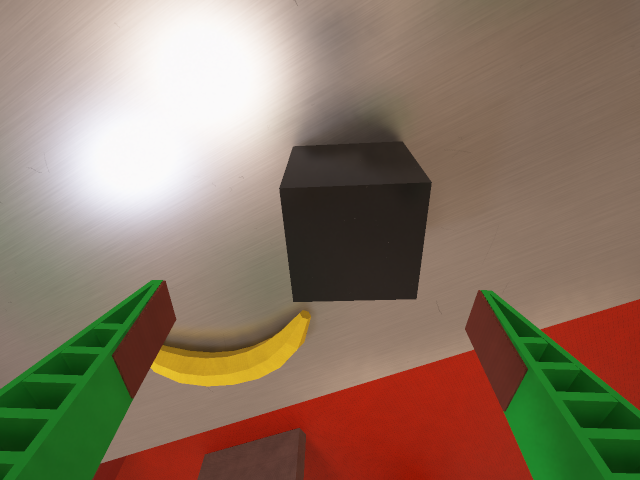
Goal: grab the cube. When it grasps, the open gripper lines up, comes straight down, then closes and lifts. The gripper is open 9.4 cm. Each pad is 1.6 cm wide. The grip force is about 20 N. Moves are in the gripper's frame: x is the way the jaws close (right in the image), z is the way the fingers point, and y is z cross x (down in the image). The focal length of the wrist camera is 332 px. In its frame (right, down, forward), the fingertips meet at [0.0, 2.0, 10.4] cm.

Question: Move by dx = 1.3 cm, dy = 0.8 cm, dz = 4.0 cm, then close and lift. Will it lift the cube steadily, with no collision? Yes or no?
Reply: No
